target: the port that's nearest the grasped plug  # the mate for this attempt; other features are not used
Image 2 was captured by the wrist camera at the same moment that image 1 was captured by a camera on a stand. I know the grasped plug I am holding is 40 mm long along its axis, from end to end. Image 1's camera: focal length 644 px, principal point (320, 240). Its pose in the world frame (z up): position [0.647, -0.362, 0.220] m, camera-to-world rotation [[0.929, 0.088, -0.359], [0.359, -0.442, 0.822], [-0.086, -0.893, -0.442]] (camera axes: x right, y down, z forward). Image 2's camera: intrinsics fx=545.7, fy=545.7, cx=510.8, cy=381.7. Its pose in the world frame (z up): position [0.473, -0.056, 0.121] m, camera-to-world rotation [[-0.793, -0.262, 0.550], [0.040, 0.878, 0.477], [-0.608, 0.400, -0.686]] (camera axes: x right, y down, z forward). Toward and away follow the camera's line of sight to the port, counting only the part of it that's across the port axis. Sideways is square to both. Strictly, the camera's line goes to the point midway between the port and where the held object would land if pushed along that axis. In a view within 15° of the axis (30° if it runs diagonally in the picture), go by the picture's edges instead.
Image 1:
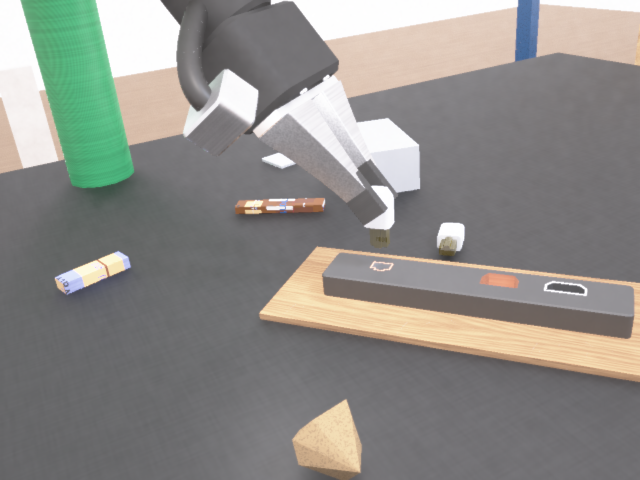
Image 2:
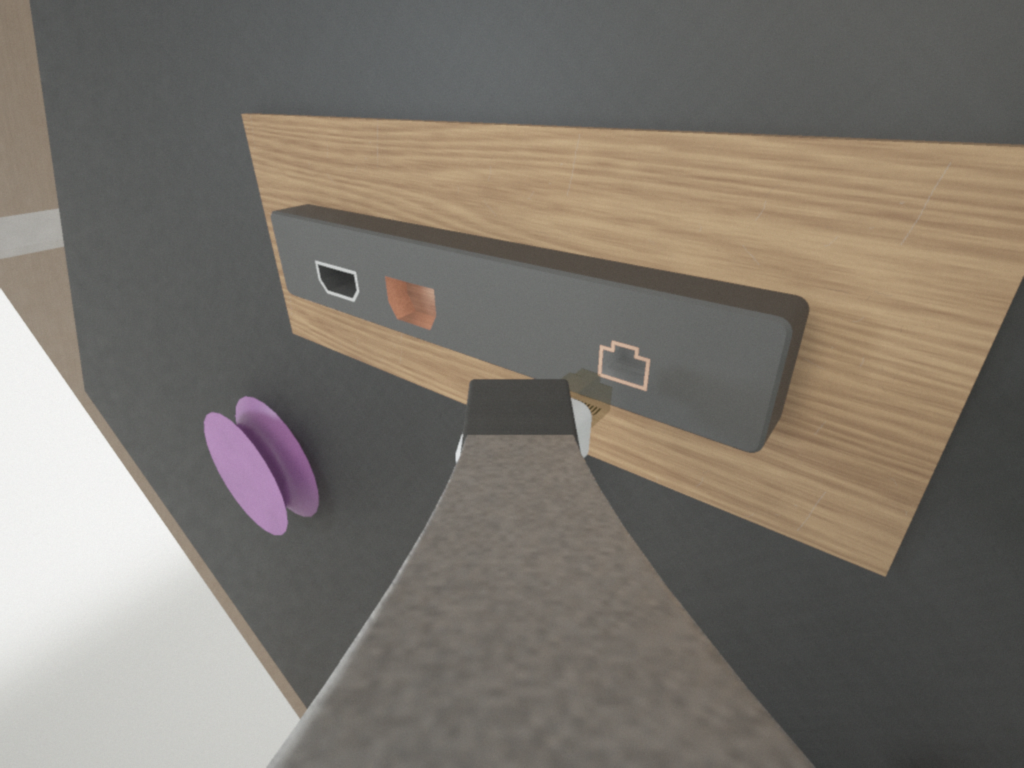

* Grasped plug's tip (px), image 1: (380, 244)
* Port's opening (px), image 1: (381, 265)
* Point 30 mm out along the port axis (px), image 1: (379, 226)
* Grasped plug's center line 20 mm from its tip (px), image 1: (378, 217)
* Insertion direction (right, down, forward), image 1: [0.09, 0.89, 0.44]
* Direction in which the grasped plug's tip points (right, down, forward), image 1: [0.09, 0.89, 0.45]
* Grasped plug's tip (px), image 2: (590, 391)
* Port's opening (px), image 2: (623, 367)
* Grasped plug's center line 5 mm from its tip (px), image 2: (579, 399)
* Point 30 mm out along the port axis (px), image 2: (560, 419)
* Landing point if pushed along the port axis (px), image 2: (623, 364)
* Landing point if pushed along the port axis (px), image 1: (381, 266)

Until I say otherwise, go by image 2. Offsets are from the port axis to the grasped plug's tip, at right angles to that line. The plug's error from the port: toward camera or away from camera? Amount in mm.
Toward camera, 0.8 mm.
